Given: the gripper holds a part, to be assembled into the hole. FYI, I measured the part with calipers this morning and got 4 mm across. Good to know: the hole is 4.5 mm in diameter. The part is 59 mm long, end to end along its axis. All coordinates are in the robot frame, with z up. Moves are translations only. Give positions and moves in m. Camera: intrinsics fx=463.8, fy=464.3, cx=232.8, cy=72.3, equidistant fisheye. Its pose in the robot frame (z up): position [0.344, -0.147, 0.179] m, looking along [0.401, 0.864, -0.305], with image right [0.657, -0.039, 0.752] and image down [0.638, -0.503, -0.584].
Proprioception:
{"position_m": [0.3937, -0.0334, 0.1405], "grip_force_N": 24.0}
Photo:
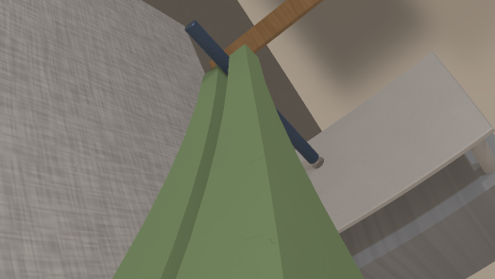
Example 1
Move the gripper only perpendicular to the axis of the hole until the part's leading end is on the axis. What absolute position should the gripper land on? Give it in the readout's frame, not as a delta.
[0.3937, -0.0333, 0.1405]
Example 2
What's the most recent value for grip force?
24.0 N
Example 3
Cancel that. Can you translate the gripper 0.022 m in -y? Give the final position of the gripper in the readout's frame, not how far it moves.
[0.3937, -0.0554, 0.1405]
